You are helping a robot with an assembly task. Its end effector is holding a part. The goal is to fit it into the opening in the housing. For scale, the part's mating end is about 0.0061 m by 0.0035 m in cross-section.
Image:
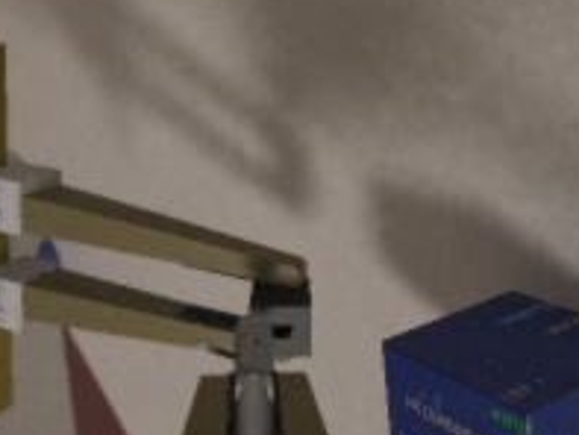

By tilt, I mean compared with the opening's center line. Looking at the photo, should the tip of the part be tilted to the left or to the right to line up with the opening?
To the right.
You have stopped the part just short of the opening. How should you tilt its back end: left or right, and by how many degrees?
Left, 3°
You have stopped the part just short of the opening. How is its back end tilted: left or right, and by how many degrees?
Right, 3°
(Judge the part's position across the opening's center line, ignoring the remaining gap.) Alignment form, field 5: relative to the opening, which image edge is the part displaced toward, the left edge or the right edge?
Left edge
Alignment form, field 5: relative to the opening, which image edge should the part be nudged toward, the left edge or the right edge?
Right edge
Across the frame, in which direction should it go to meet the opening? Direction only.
right
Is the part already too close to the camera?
Yes
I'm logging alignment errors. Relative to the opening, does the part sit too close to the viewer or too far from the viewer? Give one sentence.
It sits too close to the viewer.
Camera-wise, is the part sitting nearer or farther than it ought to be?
nearer
